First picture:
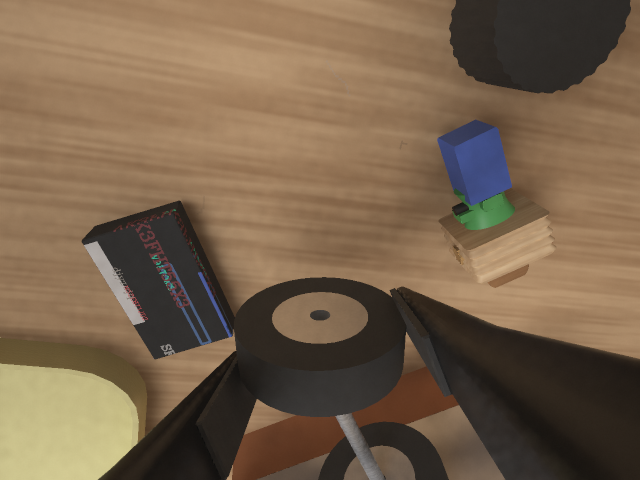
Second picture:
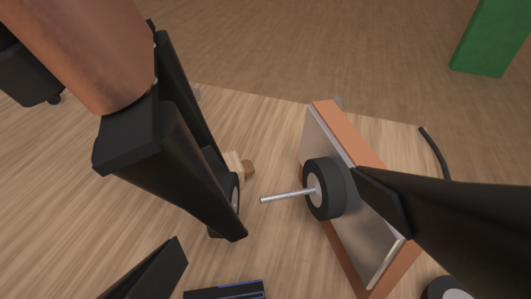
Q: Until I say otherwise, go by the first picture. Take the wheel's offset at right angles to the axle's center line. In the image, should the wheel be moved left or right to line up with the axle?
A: Left
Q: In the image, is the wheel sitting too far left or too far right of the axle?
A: Right
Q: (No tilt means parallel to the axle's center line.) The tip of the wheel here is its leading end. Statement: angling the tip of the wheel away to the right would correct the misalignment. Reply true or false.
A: true
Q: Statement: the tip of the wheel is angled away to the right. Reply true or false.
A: false
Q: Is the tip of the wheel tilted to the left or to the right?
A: The tip is tilted to the left.
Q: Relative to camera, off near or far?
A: Far
